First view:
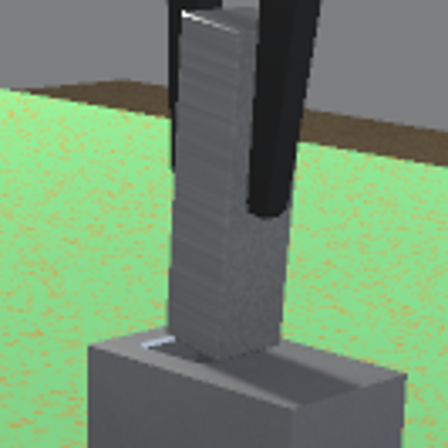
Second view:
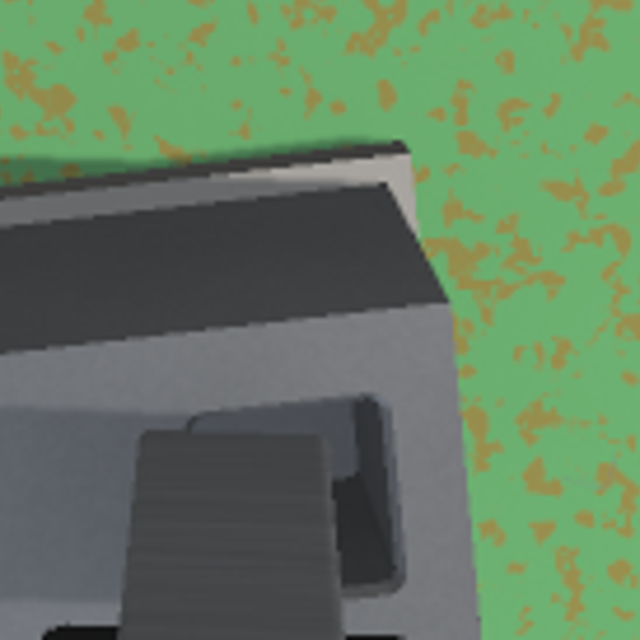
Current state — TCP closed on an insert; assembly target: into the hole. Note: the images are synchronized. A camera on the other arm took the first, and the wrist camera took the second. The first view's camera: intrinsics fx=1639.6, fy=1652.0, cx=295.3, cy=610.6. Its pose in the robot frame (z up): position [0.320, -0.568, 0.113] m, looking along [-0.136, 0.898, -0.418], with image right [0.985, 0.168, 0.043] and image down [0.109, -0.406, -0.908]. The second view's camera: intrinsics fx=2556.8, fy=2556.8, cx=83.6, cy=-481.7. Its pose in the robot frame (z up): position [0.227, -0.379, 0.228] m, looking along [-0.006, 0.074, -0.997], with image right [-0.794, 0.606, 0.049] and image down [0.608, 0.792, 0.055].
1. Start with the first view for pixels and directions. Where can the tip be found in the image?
[222, 339]

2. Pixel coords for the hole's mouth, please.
[201, 346]

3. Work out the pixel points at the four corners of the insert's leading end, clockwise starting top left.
[163, 333], [228, 317], [282, 345], [217, 361]

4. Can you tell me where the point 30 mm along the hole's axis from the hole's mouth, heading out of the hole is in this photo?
[204, 170]

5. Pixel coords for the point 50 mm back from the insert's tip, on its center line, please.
[244, 38]

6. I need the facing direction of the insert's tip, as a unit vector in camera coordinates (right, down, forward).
[-0.09, 0.85, 0.51]

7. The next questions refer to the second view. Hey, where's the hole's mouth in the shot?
[295, 504]

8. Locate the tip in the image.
[232, 524]

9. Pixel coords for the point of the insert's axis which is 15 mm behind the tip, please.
[231, 610]

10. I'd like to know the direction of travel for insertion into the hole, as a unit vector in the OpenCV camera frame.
[-0.05, -0.06, 1.00]

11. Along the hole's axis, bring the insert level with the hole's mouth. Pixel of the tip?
[229, 511]

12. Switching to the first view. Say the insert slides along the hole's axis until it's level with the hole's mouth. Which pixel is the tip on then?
[222, 352]

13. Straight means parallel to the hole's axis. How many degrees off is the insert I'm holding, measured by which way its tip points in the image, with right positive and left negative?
-2.4°

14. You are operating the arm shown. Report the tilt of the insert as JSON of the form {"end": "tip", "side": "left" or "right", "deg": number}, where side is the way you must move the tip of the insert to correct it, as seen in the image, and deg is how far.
{"end": "tip", "side": "right", "deg": 2.4}

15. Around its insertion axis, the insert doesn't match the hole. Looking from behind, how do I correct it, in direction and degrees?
Counter-clockwise by 6.1°

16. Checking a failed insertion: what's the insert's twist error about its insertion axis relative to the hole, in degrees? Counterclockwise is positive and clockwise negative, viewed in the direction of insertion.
-6.1°

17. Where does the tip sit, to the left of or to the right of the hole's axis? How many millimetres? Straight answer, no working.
Right, 4 mm

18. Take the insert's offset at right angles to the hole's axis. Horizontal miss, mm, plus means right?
4 mm

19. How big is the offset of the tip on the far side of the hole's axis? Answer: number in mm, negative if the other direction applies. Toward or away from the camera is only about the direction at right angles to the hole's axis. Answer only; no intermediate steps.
-4

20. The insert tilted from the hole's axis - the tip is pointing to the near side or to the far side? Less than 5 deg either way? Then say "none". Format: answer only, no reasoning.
Far side

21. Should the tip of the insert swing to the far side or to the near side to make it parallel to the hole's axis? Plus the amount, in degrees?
Near side, 6.3 deg
